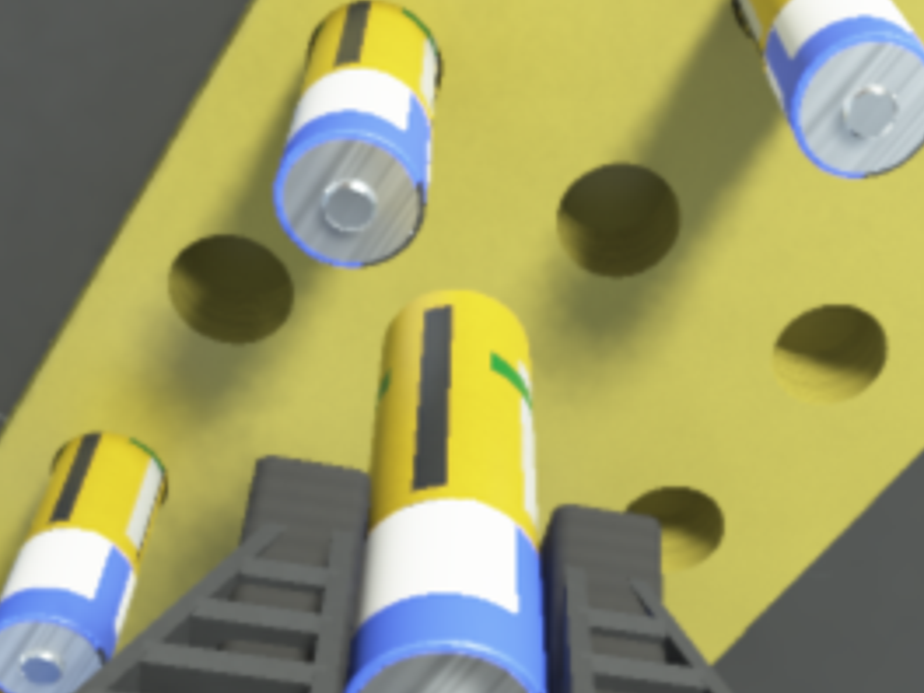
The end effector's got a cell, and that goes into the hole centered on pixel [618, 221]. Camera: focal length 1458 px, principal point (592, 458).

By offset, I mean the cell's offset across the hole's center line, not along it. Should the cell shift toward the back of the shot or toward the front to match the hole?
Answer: Toward the back
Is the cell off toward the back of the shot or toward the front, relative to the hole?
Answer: Toward the front
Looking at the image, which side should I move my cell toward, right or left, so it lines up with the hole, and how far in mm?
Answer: Right, 19 mm
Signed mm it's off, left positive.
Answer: 19 mm
